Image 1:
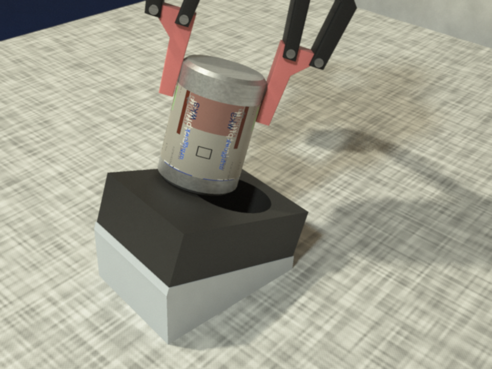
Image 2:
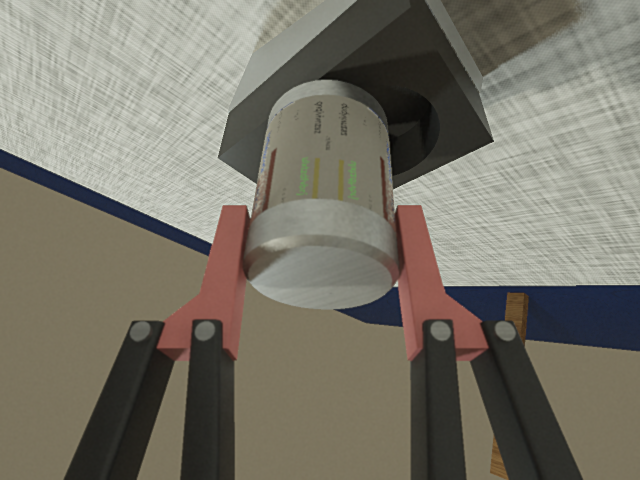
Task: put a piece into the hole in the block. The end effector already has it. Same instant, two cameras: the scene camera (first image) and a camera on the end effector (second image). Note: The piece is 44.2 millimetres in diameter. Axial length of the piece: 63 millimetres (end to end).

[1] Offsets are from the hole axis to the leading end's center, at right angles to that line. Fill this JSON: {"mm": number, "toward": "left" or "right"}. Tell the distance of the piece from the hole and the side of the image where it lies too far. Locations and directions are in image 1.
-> {"mm": 19.7, "toward": "left"}
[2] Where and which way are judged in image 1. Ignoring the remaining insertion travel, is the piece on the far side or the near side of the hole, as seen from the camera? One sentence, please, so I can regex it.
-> It is on the far side.
